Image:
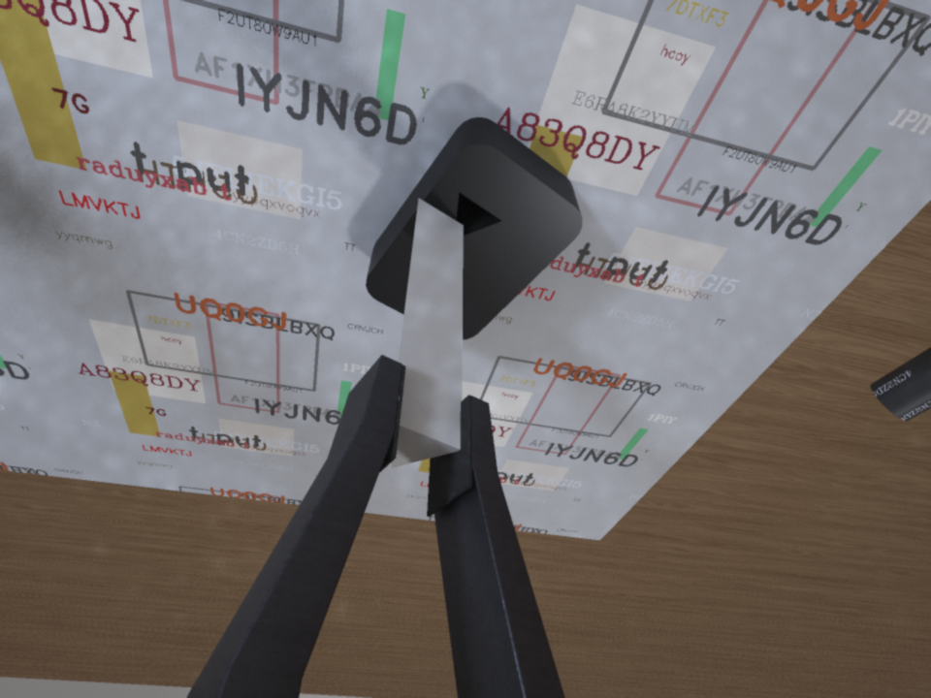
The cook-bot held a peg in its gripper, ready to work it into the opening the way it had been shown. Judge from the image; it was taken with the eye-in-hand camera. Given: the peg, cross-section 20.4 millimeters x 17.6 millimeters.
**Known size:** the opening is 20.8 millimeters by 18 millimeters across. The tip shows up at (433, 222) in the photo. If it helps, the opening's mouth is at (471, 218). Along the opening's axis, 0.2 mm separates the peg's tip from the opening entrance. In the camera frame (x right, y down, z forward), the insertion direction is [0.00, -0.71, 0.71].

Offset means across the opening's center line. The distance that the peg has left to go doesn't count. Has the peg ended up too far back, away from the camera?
Yes
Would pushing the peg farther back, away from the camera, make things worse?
Yes
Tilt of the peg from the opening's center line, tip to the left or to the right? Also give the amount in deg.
0°
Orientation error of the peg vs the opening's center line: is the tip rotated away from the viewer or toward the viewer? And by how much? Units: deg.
0°
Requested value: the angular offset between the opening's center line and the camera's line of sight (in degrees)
31°
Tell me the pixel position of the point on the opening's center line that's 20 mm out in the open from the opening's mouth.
(472, 247)
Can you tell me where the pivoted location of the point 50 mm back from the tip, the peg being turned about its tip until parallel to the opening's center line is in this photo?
(426, 305)
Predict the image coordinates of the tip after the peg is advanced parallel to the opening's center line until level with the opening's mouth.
(433, 222)
